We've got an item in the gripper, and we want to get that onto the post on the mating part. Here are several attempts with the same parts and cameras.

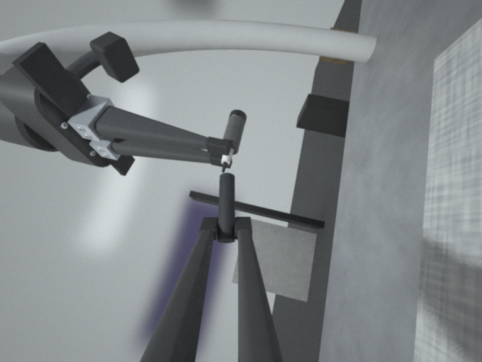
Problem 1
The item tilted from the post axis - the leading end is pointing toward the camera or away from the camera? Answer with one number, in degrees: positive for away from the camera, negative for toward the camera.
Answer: 3
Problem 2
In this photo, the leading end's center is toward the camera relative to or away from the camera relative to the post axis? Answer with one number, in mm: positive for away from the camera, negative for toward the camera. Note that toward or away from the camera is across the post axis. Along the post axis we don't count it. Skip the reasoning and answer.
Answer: 1.4
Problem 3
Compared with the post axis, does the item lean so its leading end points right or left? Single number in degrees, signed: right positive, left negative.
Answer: -12
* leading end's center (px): (227,176)
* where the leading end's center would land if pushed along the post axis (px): (227,174)

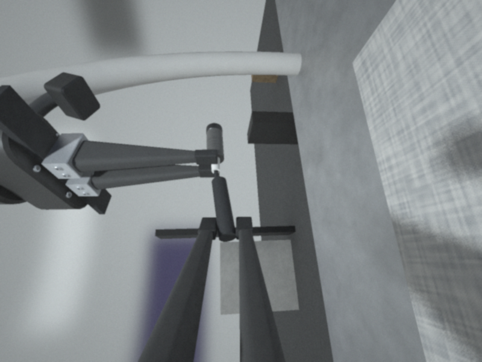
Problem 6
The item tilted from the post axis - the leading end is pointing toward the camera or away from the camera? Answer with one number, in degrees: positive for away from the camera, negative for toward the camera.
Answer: 6
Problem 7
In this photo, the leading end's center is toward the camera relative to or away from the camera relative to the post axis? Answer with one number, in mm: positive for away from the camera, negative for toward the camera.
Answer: -0.9
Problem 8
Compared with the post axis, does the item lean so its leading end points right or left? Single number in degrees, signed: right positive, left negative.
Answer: -5
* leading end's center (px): (218,181)
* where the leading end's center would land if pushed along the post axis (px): (218,178)

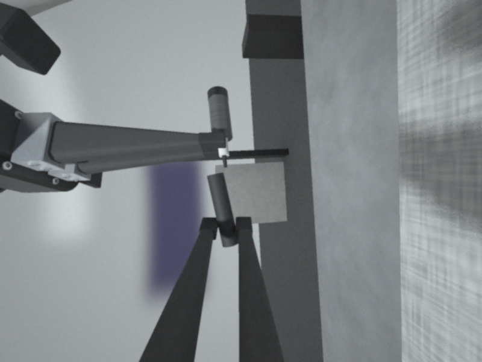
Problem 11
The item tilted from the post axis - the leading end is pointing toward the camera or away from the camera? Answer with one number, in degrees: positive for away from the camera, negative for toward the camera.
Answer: -14
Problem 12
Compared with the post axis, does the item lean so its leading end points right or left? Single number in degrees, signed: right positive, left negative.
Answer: -7
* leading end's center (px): (215,174)
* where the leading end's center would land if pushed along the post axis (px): (214,168)

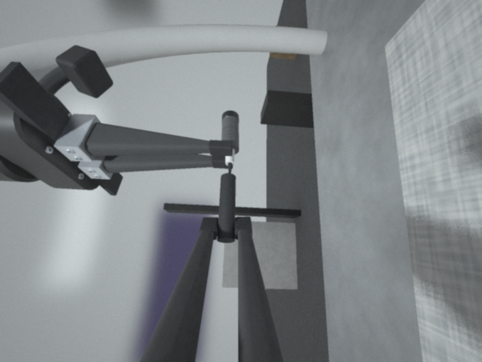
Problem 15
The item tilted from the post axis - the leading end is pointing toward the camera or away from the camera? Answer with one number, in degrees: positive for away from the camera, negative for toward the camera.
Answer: 1
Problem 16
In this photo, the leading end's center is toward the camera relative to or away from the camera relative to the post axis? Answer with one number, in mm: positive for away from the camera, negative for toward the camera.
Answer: 1.4
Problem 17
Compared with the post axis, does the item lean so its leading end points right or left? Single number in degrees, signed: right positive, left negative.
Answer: 1
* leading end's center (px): (228,176)
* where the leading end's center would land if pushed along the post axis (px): (228,173)

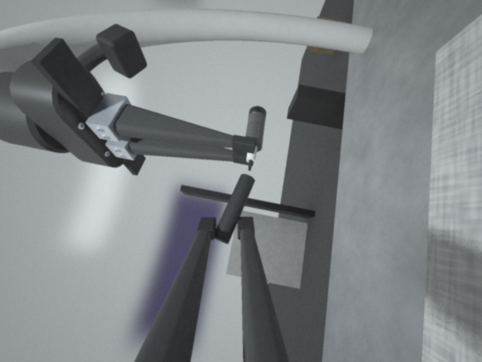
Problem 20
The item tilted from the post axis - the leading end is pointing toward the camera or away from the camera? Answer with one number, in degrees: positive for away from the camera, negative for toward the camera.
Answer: -5
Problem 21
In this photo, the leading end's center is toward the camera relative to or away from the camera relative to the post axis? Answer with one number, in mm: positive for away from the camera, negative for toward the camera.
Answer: -0.4
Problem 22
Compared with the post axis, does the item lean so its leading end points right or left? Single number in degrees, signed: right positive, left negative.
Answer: 14
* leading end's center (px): (247,177)
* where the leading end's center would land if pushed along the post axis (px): (249,169)

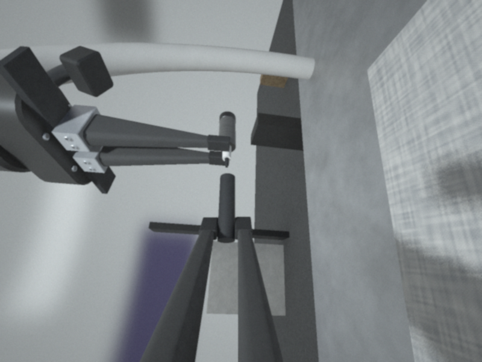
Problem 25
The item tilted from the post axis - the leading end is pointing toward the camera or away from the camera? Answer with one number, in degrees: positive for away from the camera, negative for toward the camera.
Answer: -4
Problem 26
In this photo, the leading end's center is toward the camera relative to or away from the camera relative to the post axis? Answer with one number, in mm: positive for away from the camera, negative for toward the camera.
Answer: 1.3
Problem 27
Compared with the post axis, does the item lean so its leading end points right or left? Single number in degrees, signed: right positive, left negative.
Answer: 1
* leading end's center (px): (227,177)
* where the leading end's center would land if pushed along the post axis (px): (227,168)

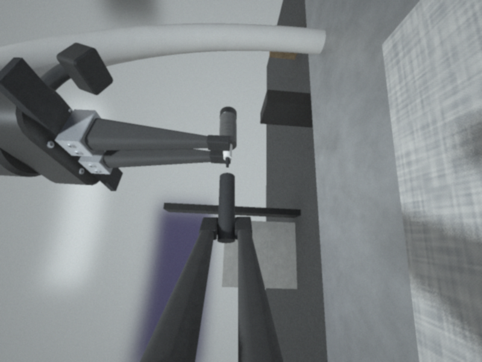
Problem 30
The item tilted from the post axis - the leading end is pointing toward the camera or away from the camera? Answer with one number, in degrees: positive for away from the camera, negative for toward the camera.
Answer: 0
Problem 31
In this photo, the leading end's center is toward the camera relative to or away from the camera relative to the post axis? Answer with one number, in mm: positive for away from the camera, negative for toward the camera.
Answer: 0.0
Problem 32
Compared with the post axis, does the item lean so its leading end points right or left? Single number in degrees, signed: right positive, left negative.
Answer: 0
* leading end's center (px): (227,176)
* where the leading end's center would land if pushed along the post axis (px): (227,167)
